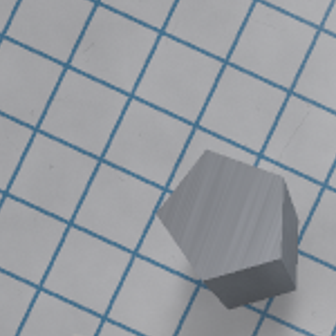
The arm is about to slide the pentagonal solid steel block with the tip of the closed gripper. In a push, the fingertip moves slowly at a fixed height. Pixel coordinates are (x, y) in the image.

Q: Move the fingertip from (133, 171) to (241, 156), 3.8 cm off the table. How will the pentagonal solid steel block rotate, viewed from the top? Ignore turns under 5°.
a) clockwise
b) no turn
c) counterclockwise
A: a
